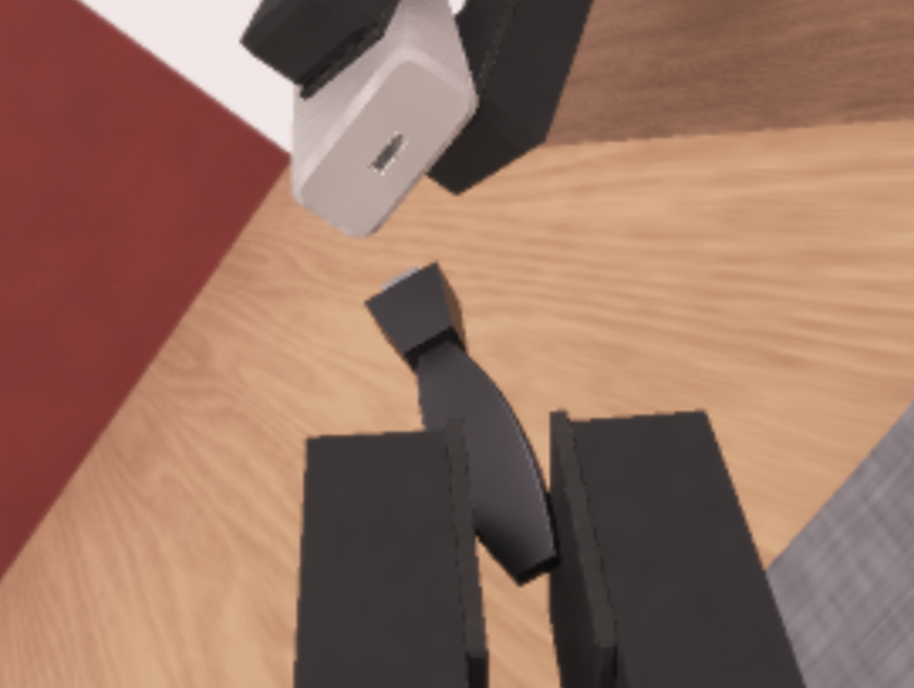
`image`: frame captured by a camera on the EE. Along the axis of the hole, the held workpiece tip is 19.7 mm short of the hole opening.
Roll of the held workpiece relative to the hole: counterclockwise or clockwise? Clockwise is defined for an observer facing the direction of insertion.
clockwise
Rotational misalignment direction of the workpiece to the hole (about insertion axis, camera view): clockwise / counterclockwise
clockwise
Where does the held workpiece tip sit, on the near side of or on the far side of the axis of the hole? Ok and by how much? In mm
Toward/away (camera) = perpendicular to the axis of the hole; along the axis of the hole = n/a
6 mm to the far side
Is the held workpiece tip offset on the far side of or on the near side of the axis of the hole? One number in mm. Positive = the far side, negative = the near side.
6
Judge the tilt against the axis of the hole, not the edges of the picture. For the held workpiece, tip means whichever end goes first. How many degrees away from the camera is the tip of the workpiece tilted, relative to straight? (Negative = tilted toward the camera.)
8°
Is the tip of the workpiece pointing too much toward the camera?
No
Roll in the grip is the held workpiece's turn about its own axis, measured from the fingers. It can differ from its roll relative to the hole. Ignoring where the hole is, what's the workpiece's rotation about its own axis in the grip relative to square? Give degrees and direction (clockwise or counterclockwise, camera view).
25° counterclockwise
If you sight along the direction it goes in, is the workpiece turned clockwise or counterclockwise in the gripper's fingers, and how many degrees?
Counterclockwise, 25 degrees
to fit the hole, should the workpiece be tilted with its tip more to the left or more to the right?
right
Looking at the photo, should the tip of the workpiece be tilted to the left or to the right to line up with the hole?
To the right.
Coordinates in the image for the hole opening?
(388, 154)
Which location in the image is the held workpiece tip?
(400, 278)
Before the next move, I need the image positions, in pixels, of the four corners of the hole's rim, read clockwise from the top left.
(397, 135), (406, 141), (380, 172), (371, 166)
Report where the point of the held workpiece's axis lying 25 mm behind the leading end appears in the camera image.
(443, 369)
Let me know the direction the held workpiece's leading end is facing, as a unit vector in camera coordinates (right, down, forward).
[-0.11, -0.25, 0.96]
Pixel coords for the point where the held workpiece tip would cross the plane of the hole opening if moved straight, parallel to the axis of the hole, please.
(391, 199)
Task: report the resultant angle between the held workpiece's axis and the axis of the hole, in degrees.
11
